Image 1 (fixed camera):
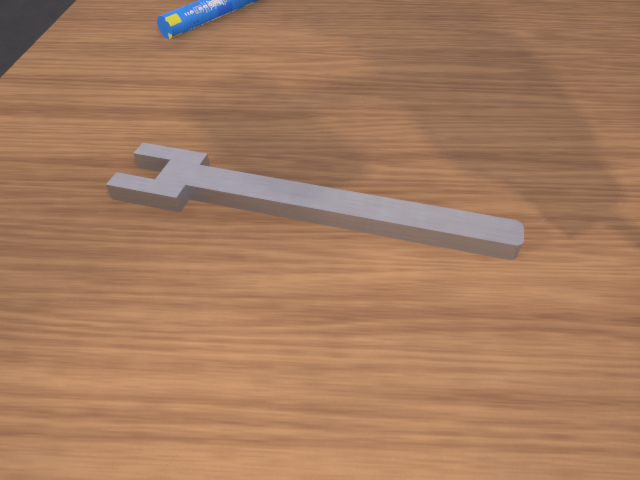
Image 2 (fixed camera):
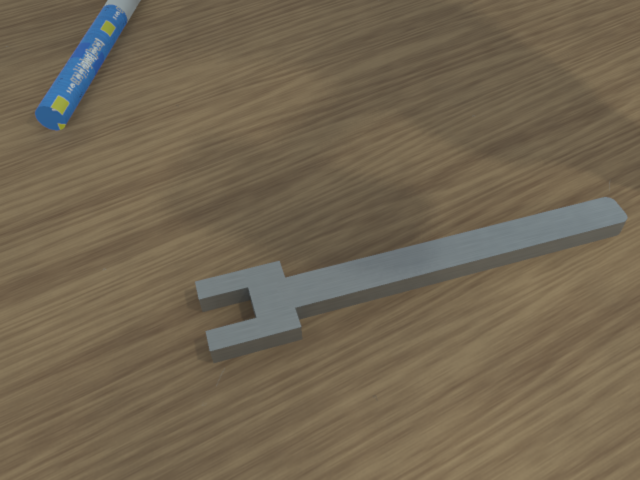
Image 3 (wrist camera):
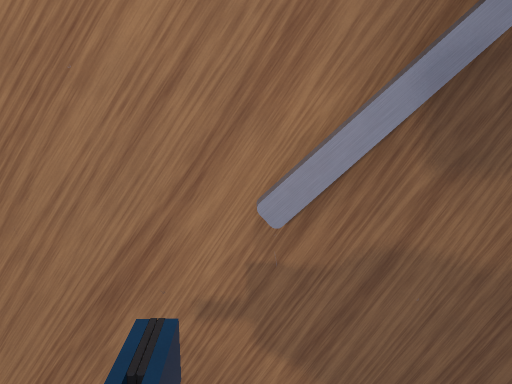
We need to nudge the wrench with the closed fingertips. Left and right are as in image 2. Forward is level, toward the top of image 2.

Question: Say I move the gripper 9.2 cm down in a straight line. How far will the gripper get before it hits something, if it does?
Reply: About 7.3 cm
